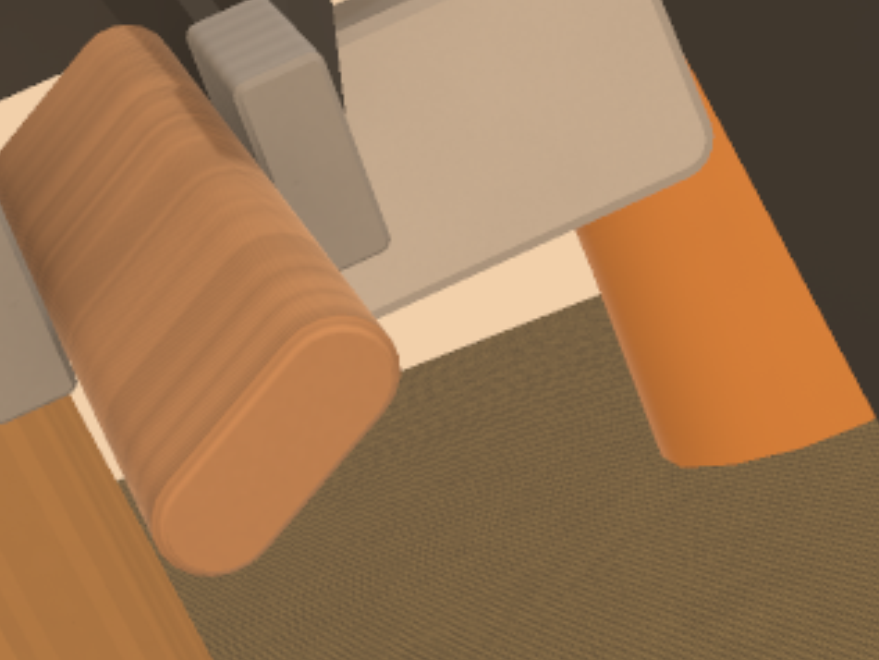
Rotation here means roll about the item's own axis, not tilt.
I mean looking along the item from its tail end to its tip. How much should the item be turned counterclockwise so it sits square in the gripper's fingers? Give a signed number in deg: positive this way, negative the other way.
29

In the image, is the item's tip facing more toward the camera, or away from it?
toward
